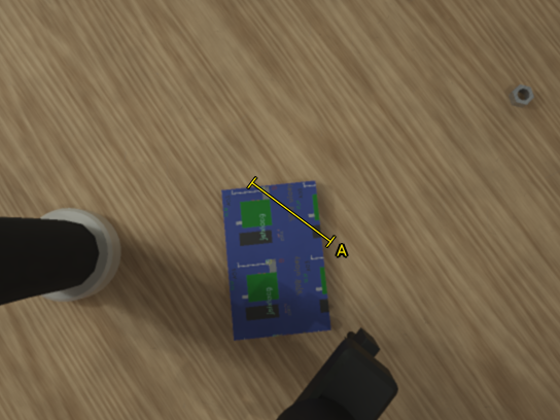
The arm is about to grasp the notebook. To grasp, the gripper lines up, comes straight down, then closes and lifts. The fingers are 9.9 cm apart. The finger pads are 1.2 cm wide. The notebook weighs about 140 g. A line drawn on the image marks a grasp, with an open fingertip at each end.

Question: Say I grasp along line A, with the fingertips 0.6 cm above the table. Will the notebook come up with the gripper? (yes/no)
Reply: no
